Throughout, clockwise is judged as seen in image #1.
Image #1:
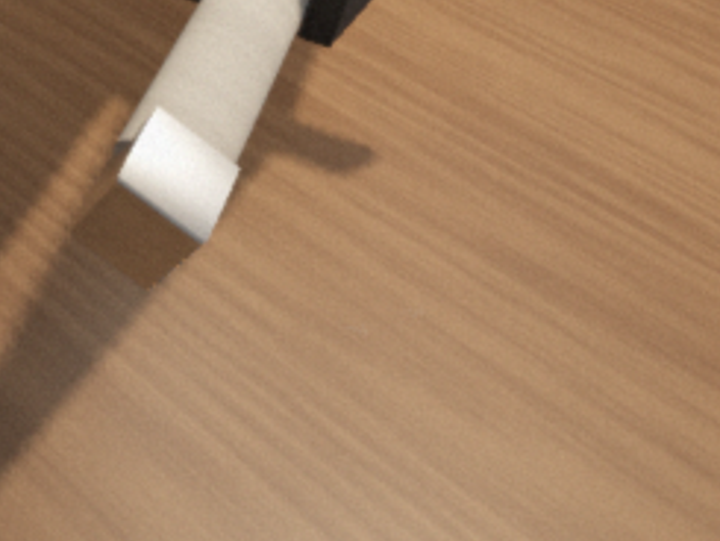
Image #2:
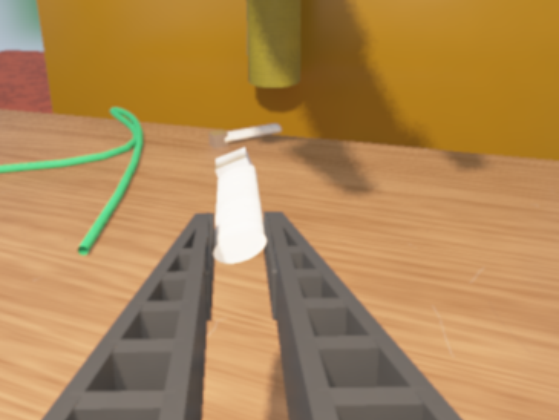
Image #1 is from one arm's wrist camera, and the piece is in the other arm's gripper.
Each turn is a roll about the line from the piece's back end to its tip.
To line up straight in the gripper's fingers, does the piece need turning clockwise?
No

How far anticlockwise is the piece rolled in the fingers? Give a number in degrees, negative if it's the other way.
-21
